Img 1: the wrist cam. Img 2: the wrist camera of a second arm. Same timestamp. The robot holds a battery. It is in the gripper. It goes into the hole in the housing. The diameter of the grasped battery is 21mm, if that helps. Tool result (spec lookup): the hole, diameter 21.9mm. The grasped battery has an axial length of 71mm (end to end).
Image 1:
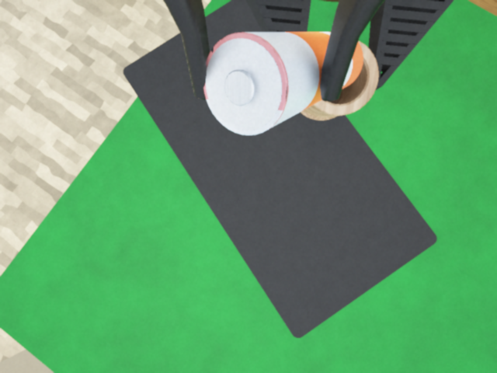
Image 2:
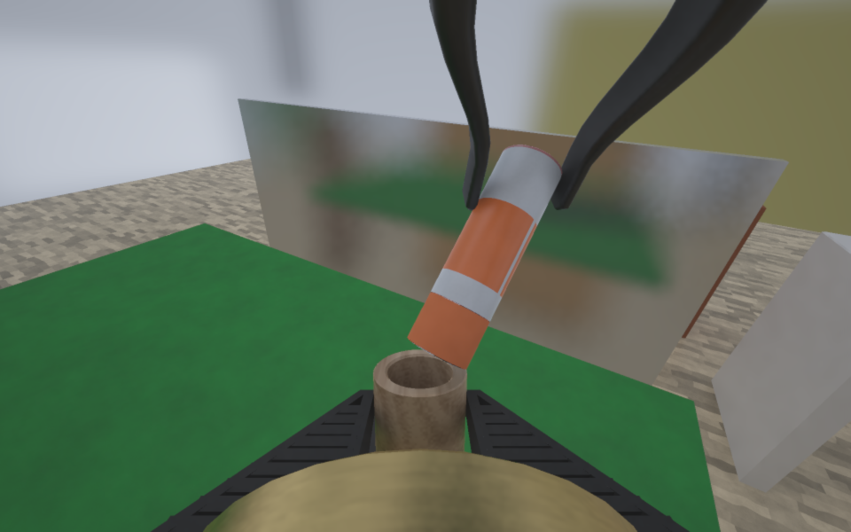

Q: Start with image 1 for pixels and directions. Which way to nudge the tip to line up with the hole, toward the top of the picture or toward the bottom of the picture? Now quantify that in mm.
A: 4.5 mm down

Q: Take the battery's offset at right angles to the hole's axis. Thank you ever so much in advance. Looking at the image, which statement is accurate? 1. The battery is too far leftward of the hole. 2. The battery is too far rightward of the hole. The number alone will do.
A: 1

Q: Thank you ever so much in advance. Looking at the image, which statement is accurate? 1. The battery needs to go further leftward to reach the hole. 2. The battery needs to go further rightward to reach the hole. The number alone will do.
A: 2

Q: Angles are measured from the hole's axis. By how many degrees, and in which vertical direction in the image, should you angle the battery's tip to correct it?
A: 13° down

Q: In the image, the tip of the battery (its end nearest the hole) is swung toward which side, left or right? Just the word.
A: right
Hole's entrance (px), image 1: (341, 77)
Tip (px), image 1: (335, 61)
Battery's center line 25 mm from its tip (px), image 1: (313, 67)
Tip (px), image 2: (436, 353)
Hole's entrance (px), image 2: (420, 369)
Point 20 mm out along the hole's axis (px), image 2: (420, 312)
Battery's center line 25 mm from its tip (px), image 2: (471, 283)
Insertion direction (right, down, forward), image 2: [0.00, 0.98, 0.22]
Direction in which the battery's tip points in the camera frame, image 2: [-0.46, 0.88, -0.09]
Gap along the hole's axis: 7.7 mm
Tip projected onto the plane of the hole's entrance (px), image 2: (435, 375)
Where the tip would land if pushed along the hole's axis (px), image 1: (330, 65)
